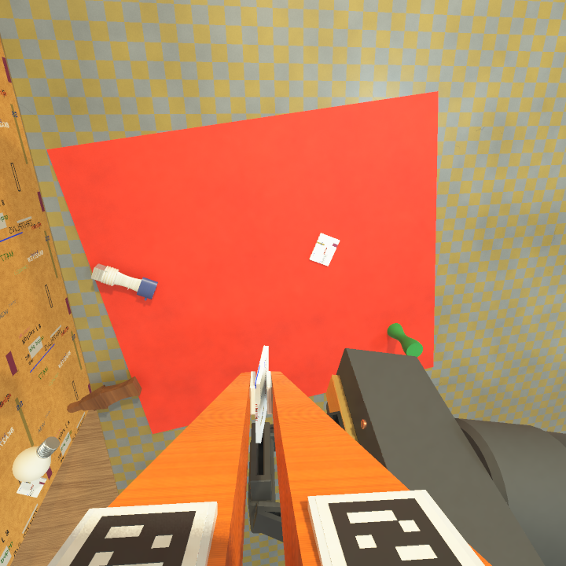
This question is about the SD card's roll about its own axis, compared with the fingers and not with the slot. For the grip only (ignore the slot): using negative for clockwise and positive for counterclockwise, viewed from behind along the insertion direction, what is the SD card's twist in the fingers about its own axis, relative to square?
-9°
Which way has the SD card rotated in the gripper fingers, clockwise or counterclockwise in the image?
Clockwise
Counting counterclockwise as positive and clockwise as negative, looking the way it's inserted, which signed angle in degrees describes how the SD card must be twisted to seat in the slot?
8°
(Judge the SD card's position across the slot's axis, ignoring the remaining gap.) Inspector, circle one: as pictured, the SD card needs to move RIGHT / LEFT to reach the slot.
Left
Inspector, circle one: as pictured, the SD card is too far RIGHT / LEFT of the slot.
Right
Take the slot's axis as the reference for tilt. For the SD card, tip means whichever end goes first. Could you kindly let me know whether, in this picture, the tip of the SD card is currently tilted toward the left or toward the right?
The tip is tilted toward the left.
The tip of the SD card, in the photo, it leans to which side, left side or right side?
left
